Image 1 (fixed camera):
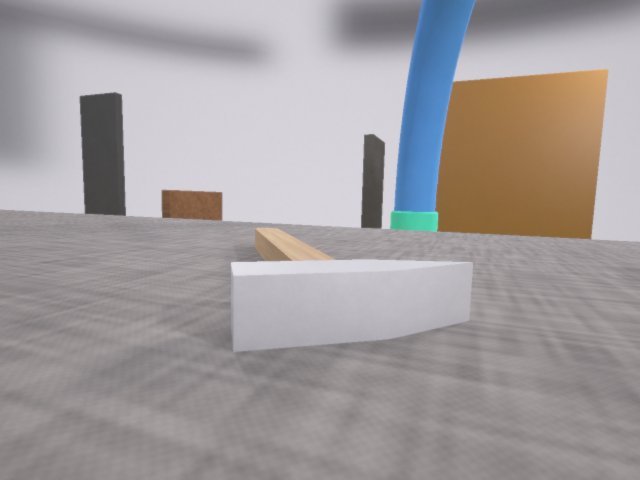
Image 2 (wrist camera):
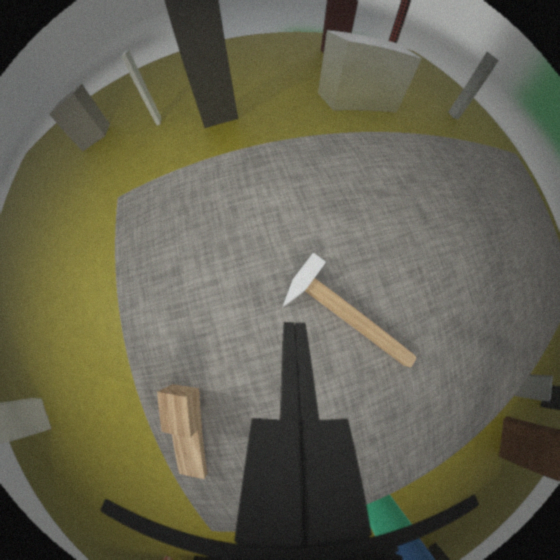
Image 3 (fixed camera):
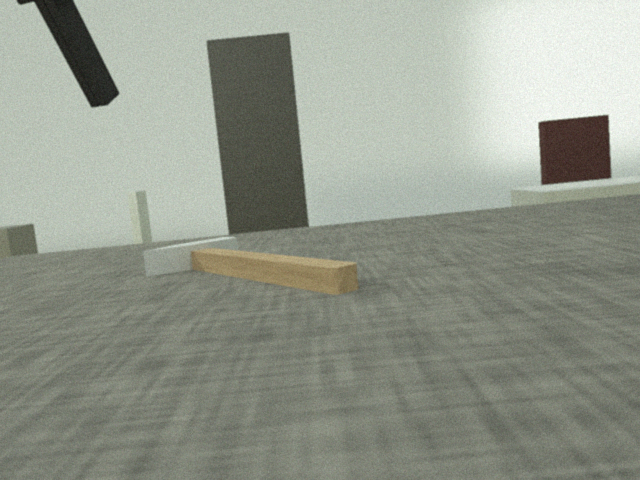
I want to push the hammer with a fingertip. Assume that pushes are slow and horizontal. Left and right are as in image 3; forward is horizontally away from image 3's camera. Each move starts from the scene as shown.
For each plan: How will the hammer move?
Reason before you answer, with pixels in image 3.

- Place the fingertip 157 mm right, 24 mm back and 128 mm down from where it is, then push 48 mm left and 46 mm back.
Center of mass: (206, 255)
Path: (341, 259) to (266, 277)
Looking along the push, its line passes 125 mm left of the center of mass.
Pushing on the left turns it clockwise.
Answer: It slides, and turns clockwise by about 20° (seen from above).

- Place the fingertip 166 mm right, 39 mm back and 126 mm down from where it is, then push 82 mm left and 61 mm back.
Center of mass: (206, 255)
Path: (355, 258) to (219, 287)
Looking along the push, its line passes 138 mm left of the center of mass.
Pushing on the left turns it clockwise.
Answer: It slides, and turns clockwise by about 30° (seen from above).
